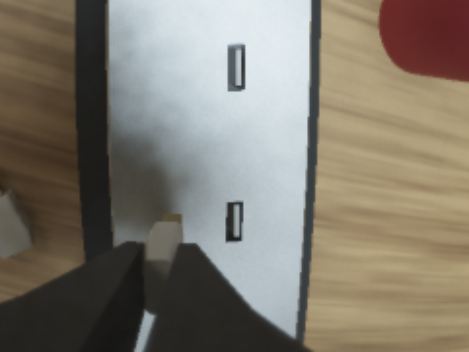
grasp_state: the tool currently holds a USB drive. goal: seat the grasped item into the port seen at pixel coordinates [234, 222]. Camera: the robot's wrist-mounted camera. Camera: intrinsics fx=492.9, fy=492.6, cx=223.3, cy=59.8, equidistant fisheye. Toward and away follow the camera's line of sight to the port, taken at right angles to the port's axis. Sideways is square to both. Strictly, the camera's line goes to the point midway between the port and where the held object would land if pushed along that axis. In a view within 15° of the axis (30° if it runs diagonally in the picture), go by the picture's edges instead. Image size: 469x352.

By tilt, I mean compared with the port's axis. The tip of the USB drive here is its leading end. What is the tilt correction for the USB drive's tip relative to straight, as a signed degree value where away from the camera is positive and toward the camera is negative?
-9°
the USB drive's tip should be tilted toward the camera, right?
yes
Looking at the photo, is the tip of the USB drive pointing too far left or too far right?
It's pointing too far right.
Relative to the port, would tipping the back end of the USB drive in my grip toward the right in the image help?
Yes
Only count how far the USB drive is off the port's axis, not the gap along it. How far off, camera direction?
8.3 mm too close to the camera.
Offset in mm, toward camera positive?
8.3 mm
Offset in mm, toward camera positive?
8.3 mm
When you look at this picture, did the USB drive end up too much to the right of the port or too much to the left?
left
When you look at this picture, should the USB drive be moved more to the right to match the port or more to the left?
right
